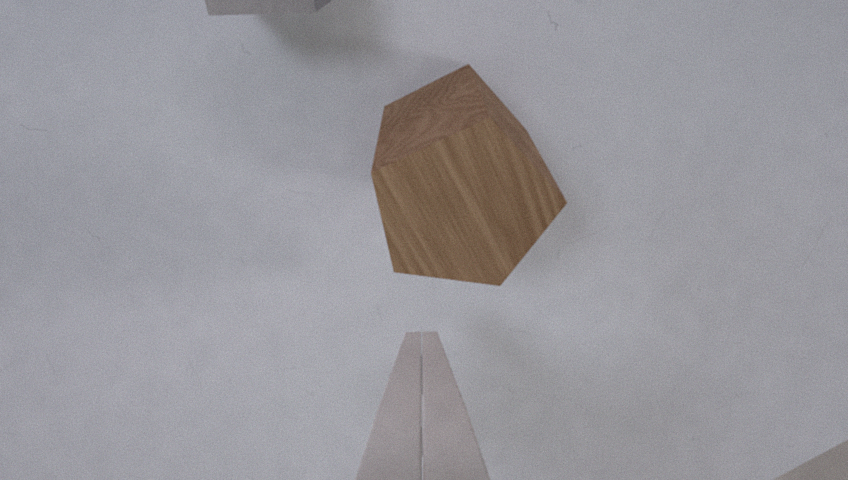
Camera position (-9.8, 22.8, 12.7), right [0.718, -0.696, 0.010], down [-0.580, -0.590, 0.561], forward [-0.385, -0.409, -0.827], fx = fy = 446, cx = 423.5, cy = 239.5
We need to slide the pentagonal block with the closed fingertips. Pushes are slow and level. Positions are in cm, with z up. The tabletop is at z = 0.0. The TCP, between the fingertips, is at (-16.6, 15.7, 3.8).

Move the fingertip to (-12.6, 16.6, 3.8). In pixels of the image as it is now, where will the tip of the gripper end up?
(514, 251)

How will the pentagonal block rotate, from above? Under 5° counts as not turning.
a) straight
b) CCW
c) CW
b

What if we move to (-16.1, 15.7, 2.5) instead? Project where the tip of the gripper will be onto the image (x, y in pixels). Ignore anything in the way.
(433, 309)

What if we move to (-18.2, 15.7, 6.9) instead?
(376, 476)

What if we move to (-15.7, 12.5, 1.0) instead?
(500, 321)

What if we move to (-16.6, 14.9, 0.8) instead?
(437, 296)
